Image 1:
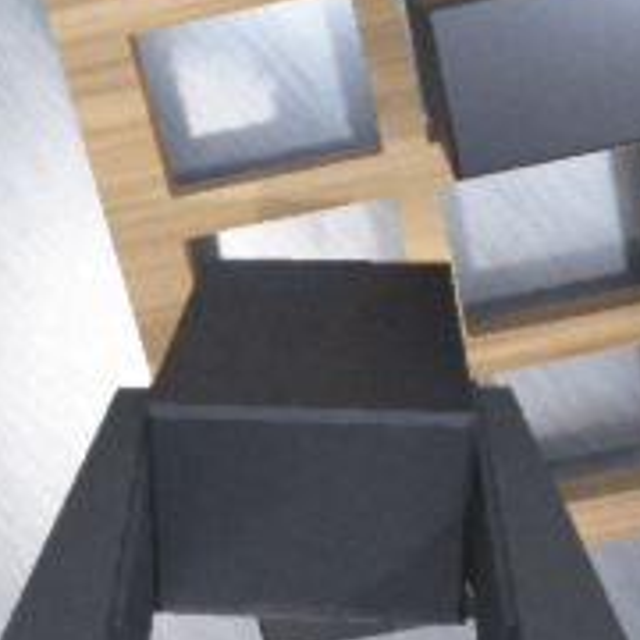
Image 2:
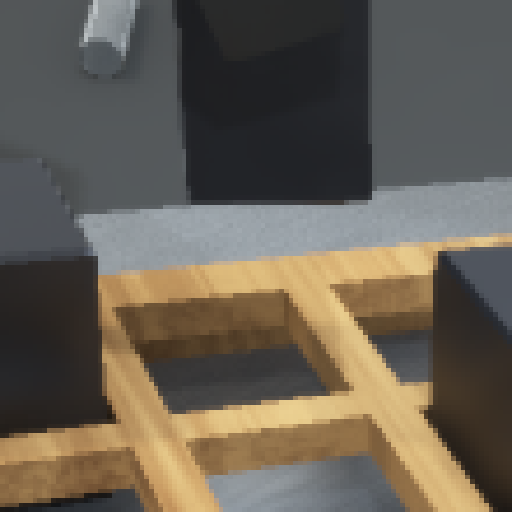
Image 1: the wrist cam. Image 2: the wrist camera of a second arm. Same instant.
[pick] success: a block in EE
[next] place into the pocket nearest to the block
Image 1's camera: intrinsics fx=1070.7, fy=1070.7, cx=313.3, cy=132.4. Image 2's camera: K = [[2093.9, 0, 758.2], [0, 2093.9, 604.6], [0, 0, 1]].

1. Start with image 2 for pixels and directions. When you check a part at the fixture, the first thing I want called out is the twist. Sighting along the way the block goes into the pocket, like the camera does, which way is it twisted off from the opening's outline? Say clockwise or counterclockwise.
clockwise
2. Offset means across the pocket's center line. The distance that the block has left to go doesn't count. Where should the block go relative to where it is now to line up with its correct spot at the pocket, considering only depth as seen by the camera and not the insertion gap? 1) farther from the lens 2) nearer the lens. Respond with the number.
1
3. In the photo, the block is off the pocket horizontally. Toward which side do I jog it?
The left side
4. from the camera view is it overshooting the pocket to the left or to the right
to the right
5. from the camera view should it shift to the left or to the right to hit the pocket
to the left
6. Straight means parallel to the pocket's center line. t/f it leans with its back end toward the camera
false
